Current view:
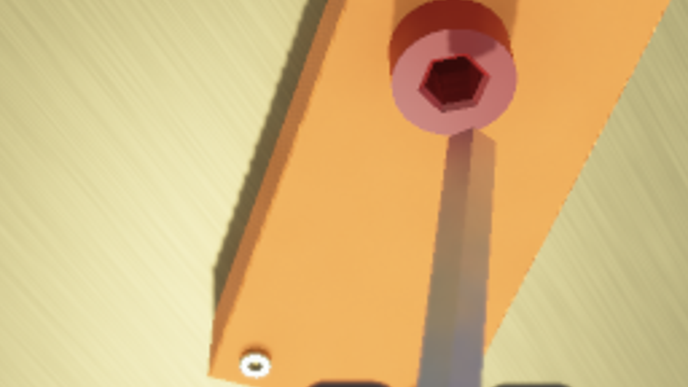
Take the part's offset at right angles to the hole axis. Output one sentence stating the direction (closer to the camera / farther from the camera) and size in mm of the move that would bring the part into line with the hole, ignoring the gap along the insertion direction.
Move it 3.2 mm closer to the camera.

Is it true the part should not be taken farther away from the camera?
Yes

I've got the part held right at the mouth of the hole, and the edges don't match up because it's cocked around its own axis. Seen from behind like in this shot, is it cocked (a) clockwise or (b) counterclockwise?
b

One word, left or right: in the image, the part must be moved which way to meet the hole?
left

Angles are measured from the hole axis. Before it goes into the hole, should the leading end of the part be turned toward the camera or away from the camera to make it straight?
toward

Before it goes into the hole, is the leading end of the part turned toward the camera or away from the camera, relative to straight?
away

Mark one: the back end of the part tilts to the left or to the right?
left
